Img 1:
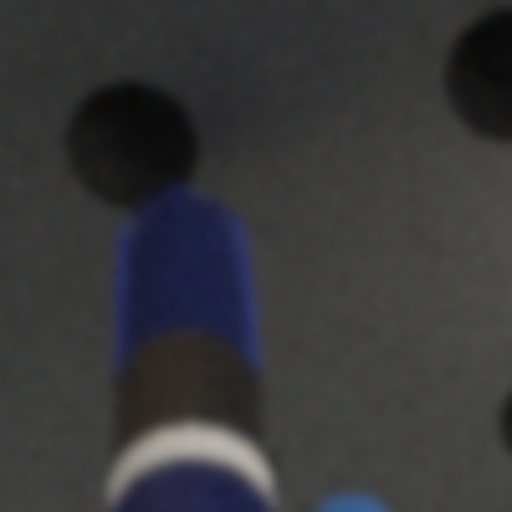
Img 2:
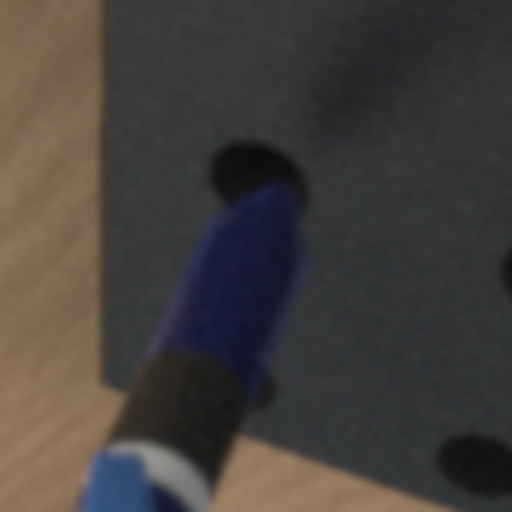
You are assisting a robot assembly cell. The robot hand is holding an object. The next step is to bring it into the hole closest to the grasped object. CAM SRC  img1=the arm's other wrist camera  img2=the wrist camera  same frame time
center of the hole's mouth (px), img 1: x=131, y=147
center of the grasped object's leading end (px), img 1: x=181, y=200
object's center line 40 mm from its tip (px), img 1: x=189, y=459
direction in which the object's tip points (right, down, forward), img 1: [-0.02, -0.63, 0.78]
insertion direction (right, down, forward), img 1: [0.11, -0.58, 0.81]
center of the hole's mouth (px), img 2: x=259, y=184
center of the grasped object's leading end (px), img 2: x=281, y=194
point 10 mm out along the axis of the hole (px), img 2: x=225, y=245
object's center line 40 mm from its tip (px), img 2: x=165, y=455
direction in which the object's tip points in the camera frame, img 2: [0.32, -0.74, 0.58]
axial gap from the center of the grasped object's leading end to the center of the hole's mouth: 4.5 mm
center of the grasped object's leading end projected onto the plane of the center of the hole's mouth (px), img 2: x=296, y=166
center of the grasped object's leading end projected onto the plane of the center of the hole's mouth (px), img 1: x=187, y=179
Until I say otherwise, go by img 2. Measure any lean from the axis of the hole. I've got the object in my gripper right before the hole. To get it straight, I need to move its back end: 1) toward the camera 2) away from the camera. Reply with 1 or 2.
2
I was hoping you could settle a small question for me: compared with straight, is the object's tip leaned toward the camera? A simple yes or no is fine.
No
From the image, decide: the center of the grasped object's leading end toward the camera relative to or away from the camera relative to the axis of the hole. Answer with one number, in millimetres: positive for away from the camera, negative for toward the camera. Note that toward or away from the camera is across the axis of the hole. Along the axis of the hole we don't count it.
-5.0
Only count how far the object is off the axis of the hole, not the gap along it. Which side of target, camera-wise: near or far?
Near.
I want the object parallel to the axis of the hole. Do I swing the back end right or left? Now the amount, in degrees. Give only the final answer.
left, 3°
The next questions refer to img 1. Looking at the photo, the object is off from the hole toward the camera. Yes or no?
No
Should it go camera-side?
Yes.
